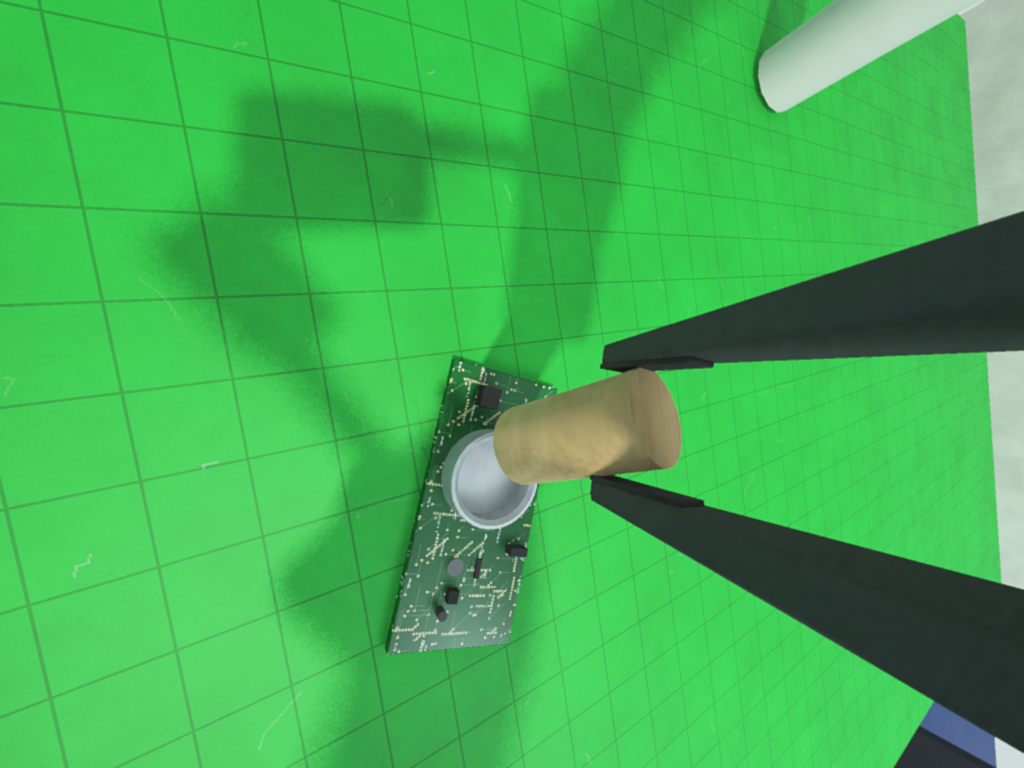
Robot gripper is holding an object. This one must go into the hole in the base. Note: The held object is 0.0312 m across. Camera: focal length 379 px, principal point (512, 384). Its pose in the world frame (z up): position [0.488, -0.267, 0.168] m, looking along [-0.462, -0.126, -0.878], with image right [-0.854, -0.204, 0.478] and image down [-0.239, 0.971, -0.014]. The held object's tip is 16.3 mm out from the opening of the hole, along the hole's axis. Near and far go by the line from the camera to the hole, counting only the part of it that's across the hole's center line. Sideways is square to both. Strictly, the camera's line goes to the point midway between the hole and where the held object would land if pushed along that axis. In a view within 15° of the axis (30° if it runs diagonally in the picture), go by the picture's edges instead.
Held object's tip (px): (522, 445)
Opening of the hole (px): (497, 480)
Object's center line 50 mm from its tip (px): (634, 421)
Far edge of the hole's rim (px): (529, 490)
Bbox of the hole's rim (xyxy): [459, 439, 531, 521]
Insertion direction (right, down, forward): [-0.48, 0.01, 0.88]
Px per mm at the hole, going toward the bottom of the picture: 2.4
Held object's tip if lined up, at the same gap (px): (515, 488)
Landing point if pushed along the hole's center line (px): (503, 440)
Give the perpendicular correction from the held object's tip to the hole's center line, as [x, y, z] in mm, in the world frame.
[-1.1, 17.6, 0.0]
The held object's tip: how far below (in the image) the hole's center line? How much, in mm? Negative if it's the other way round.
-17
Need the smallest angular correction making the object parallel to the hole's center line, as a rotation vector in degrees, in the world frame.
[-18, 12, 0]
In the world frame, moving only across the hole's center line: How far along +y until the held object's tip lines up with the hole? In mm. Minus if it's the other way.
+18
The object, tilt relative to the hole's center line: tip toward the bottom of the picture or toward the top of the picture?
Down
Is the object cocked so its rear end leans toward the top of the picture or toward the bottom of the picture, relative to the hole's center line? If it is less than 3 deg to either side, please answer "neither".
Up
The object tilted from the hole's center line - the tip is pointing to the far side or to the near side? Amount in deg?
Near side, 10 deg
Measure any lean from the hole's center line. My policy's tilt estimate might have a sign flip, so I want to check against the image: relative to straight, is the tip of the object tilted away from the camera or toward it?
The tip is tilted toward the camera.
